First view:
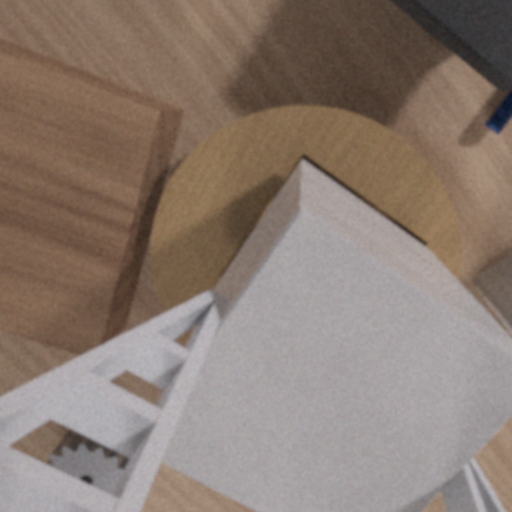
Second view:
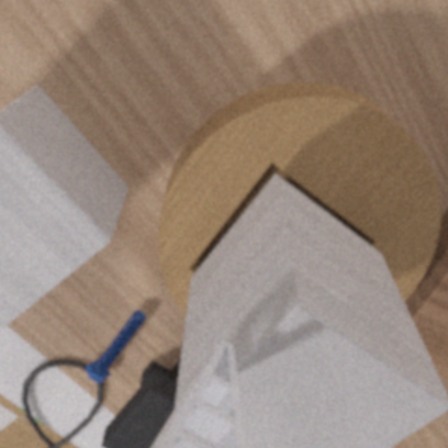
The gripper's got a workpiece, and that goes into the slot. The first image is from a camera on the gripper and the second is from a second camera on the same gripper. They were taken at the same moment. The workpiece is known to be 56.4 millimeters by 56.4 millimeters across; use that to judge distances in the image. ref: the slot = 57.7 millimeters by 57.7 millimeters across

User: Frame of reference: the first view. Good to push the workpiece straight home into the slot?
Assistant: Yes. It's lined up and straight, so guide it straight in.
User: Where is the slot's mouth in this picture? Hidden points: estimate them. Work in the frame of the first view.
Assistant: [322, 260]
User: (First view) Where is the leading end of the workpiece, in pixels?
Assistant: [321, 267]
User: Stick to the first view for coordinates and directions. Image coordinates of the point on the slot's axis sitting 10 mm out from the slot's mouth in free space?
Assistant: [322, 268]
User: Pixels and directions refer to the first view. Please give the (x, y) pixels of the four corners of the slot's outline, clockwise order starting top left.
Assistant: [303, 153], [428, 242], [339, 352], [219, 276]
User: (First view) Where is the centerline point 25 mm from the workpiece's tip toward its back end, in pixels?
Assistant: [324, 292]
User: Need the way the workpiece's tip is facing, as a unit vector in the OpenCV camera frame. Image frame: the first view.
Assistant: [-0.04, -0.31, 0.95]
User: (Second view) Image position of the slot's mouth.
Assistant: [279, 255]
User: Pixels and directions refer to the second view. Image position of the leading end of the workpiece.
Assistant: [282, 265]
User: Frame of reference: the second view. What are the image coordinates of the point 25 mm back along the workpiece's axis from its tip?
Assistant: [287, 297]
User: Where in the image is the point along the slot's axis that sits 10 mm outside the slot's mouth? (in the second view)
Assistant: [282, 266]
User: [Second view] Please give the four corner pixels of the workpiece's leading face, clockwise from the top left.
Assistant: [275, 175], [378, 253], [288, 337], [193, 277]
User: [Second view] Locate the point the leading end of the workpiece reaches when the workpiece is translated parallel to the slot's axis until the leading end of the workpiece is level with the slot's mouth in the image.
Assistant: [280, 255]
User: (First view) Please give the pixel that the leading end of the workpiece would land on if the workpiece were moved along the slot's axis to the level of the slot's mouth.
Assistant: [321, 260]
